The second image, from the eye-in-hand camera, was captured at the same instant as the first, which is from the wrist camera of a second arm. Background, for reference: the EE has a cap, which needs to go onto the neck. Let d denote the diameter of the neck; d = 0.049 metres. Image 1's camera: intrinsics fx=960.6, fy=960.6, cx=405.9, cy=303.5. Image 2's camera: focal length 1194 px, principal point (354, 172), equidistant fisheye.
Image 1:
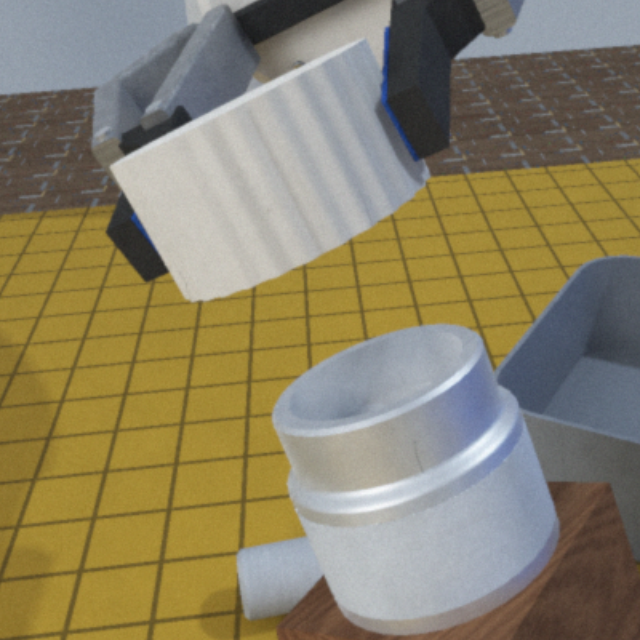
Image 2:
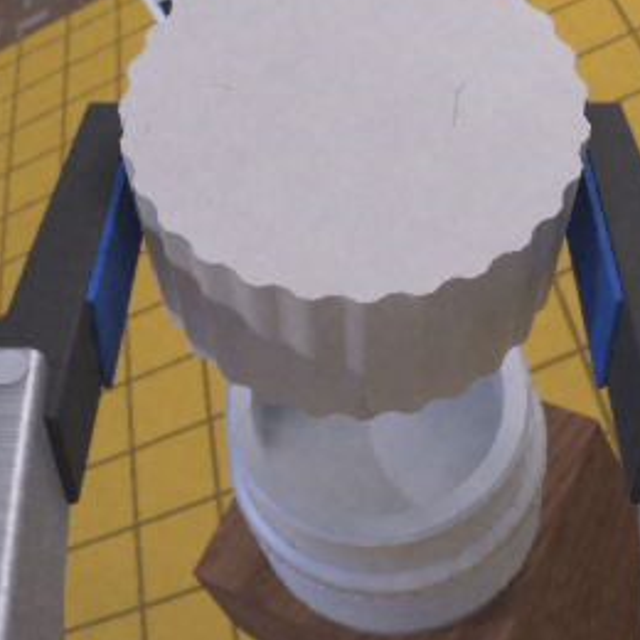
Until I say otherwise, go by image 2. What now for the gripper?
Swing the cap's rear end 6 degrees to the left, pivoting on its leading end. Shift the cap 1.4 mm to the left and 7.1 mm toward the viewer. Then push it straight on.
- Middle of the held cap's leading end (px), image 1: (307, 232)
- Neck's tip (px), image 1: (375, 373)
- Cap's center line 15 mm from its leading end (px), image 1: (271, 165)
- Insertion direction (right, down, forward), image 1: [0.33, 0.90, 0.29]
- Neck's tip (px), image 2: (376, 396)
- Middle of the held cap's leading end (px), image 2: (354, 235)
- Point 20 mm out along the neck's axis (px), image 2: (364, 337)
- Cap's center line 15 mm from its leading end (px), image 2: (354, 168)
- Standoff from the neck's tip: 35.7 mm
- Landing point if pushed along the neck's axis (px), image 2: (377, 354)
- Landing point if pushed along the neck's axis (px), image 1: (368, 387)

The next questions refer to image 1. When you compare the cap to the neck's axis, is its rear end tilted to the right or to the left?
Left

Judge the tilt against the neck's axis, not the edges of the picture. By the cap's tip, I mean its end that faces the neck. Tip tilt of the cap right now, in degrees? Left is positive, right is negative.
-6°
